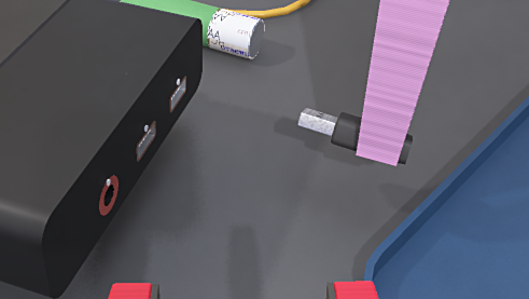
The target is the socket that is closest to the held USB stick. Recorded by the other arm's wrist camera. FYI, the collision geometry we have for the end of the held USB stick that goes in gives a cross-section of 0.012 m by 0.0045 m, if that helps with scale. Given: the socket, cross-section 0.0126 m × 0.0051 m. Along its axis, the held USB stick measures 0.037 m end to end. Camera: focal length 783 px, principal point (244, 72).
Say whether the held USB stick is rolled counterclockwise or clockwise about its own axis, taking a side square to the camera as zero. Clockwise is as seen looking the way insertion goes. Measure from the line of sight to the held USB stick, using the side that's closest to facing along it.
counterclockwise
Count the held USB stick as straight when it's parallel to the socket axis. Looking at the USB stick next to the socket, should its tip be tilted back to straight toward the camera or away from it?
Its tip should be tilted back away from the camera.
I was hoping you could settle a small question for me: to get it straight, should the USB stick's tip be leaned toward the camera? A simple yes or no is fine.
No
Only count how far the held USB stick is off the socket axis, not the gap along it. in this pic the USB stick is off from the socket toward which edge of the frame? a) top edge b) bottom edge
a
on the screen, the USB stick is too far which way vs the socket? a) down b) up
b
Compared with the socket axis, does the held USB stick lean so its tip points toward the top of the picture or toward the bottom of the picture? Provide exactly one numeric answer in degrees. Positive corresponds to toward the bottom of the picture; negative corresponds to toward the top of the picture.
-3.9
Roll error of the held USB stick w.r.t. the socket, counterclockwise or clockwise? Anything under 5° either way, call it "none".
clockwise
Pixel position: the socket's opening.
(178, 94)
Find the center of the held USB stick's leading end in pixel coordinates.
(301, 116)
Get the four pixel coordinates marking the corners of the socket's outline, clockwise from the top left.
(185, 78), (185, 89), (171, 110), (170, 98)
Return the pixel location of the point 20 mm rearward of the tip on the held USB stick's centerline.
(359, 134)
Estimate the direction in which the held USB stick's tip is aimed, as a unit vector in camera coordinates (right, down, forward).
[-0.94, -0.29, 0.18]
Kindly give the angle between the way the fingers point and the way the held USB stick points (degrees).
93.2
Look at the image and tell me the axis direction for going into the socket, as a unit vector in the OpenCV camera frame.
[-0.94, -0.22, 0.25]
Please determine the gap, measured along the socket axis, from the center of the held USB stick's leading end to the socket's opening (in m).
0.0445
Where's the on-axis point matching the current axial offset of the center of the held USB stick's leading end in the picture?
(300, 123)
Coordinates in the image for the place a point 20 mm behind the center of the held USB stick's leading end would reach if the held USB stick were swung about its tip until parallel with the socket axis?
(360, 130)
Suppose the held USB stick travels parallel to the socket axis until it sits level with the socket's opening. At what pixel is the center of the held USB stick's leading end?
(179, 86)
